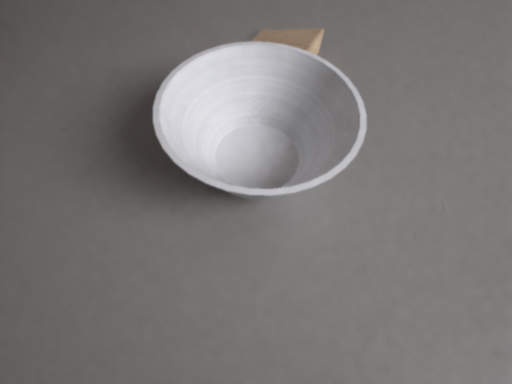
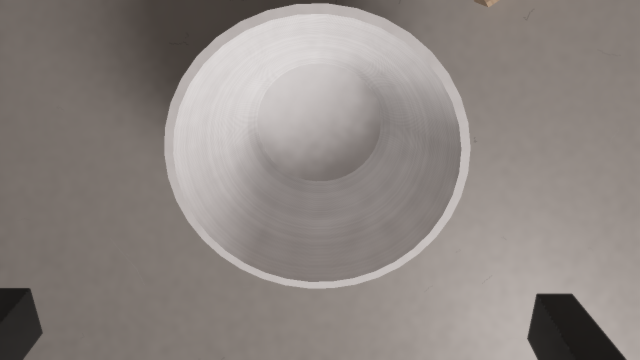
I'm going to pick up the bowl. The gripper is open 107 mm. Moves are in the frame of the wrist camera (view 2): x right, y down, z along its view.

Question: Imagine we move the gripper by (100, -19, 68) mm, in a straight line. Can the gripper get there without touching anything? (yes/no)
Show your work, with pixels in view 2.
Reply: Path of the gripper's tip: (282, 314) to (582, 208)
Height above the table: 151 mm to 79 mm
Nothing is in the way.
Answer: yes
